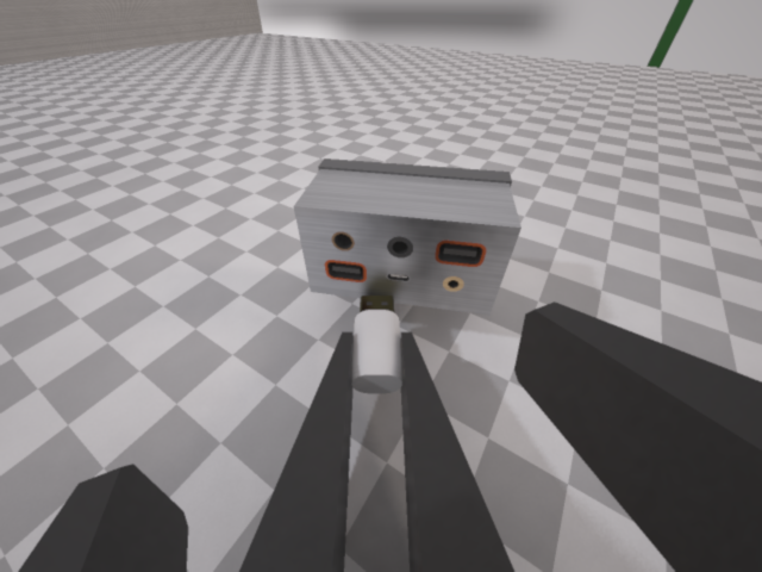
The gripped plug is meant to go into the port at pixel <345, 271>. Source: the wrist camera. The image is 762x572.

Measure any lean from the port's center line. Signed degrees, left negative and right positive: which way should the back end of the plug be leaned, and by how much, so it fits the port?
-10°
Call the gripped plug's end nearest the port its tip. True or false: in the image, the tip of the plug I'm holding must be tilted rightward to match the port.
True
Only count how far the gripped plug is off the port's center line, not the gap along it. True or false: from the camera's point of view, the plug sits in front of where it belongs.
False
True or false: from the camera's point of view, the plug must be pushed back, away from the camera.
False
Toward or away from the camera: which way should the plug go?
Toward the camera
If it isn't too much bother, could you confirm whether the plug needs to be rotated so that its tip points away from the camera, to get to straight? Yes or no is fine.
No
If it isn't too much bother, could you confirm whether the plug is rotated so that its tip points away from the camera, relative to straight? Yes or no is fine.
Yes
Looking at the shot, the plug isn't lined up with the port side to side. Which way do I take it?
Left
